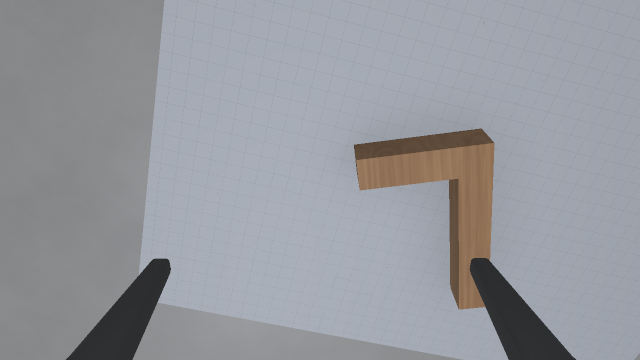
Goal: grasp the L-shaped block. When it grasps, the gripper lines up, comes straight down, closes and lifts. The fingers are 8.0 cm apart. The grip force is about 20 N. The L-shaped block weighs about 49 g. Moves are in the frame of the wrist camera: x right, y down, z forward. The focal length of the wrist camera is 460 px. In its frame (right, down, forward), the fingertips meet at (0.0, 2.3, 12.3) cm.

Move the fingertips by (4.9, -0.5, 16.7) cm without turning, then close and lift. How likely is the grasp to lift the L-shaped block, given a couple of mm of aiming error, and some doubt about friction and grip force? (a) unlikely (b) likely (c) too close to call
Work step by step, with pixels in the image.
Open fingertips: (333, 208) and (461, 208)
Their height above the table: 1.2 cm
Way in: a finger hits the L-shaped block at (468, 214).
Answer: a

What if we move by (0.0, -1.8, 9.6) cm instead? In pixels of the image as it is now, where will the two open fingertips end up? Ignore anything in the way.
(235, 190) and (404, 190)

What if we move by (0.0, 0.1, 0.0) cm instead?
(170, 267) and (470, 266)

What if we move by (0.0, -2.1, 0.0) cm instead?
(169, 187) and (469, 187)
